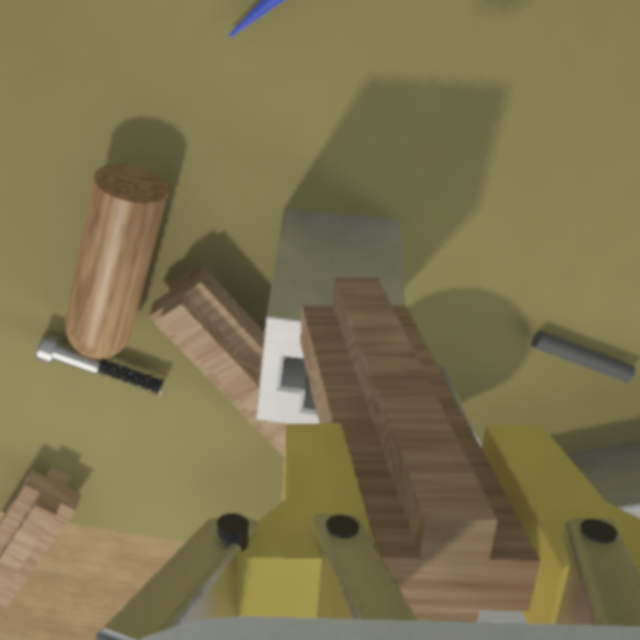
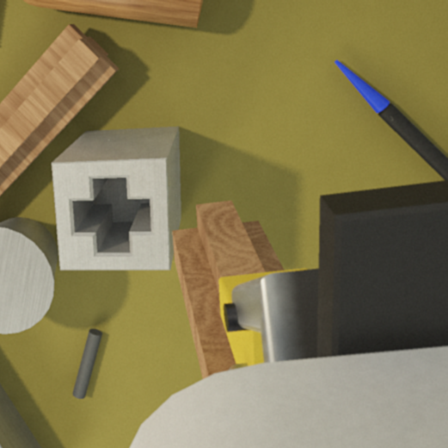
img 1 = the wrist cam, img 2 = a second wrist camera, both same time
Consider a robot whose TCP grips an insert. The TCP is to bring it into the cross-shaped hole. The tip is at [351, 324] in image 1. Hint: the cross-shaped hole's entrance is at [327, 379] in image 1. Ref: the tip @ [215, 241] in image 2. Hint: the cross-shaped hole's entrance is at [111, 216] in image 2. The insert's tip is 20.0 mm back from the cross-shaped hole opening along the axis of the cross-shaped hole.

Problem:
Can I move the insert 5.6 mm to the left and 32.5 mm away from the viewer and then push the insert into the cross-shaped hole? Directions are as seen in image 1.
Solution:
No. Tilt the insert's rear end 9° to the left and 9° away from the viewer, pivoting on its tip. Roll it 3° clockwise, as seen from its rear end. Then make that move, and guide it straight in.
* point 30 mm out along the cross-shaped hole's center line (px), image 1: [323, 452]
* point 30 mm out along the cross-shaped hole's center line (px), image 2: [95, 245]
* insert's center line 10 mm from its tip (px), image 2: [221, 256]
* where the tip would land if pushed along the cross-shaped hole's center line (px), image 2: [216, 221]
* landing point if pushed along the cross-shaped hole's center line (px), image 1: [352, 279]
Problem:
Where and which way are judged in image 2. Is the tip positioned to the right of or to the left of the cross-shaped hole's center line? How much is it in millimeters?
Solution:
32.1 mm right
